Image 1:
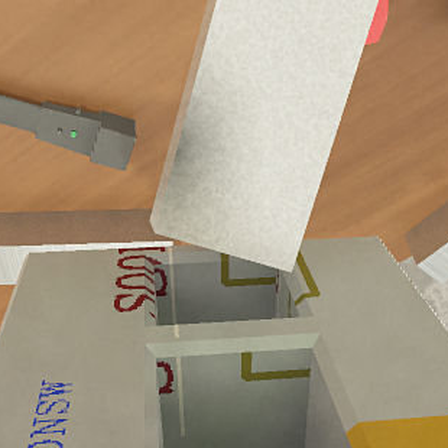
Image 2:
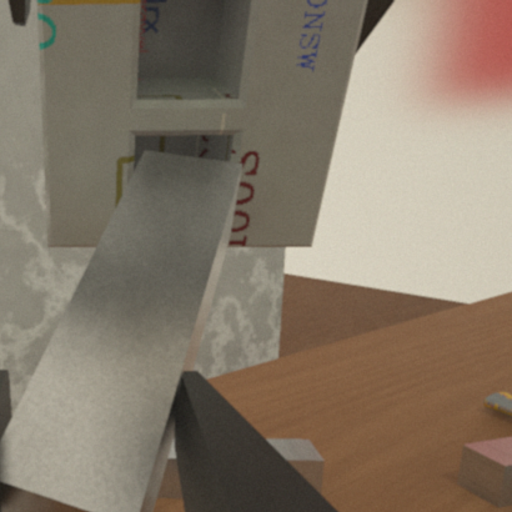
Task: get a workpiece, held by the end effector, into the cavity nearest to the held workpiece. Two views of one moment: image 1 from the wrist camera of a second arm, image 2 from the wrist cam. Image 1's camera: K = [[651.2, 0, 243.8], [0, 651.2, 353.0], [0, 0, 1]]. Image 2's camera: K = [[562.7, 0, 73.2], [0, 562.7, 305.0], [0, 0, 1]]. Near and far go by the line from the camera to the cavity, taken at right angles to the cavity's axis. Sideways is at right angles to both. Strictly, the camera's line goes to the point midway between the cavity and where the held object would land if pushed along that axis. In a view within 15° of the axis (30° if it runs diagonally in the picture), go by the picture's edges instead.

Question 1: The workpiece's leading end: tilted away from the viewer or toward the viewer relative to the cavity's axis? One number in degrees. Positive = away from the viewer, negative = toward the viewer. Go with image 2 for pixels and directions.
-8
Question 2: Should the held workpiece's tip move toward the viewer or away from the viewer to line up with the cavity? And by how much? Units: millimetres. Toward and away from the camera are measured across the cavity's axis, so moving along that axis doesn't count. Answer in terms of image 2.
toward, 0.7 mm
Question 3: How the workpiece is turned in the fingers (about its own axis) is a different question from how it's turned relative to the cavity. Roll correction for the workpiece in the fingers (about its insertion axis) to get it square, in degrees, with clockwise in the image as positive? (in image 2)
3°
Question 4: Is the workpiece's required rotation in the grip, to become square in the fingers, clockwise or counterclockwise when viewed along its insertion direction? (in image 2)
Clockwise
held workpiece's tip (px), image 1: (215, 244)
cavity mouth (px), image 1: (222, 282)
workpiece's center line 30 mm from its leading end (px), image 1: (280, 21)
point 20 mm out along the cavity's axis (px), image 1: (219, 142)
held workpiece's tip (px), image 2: (188, 196)
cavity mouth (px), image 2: (181, 184)
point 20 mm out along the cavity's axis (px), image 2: (195, 223)
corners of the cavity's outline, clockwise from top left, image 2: (135, 137), (235, 136), (223, 228), (131, 228)
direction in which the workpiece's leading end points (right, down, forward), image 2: [0.35, -0.72, 0.61]
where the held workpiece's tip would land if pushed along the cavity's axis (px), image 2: (184, 186)
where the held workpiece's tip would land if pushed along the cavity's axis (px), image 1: (216, 281)
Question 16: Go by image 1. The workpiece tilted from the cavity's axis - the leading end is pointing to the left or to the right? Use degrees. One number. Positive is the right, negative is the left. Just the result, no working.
-17
